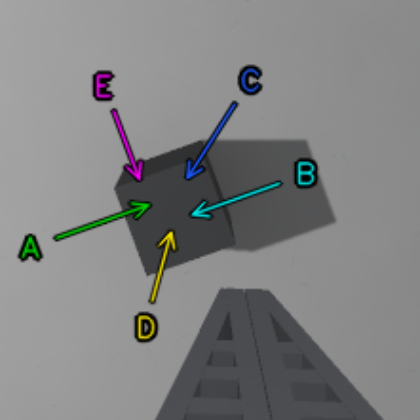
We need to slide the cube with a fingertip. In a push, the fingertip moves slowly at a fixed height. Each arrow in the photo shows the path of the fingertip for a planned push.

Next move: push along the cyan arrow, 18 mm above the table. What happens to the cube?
It slides, and turns clockwise by about 25° (seen from above).
